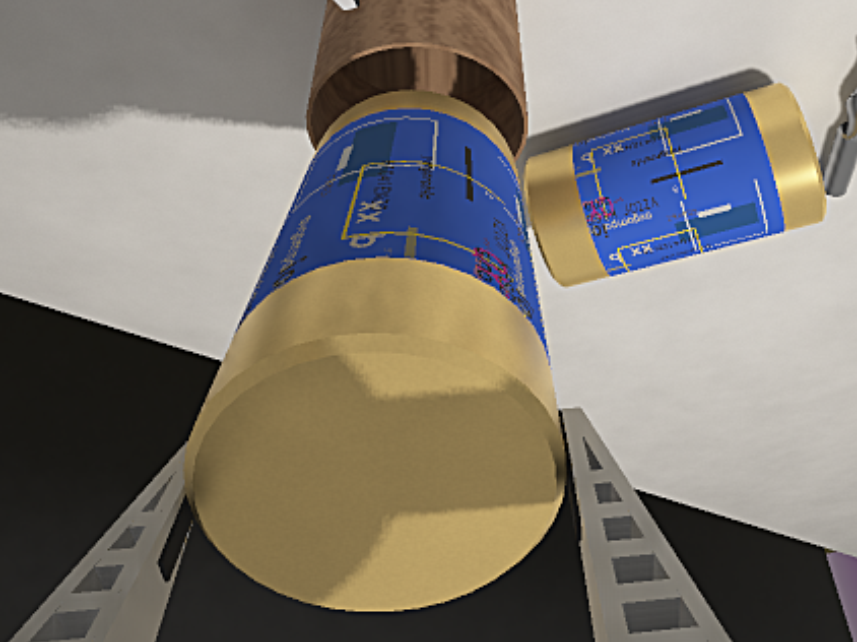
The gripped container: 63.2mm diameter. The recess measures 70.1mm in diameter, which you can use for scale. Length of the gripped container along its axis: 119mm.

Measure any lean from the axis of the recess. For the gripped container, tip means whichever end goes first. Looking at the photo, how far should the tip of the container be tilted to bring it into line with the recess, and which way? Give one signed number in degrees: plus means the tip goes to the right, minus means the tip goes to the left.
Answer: -2.0°

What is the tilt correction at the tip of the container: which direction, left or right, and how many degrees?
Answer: Left, 2.0°

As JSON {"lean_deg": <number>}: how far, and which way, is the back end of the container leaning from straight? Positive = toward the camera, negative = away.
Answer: {"lean_deg": 22.9}

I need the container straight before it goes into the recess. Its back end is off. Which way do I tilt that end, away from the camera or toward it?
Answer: Away from the camera.
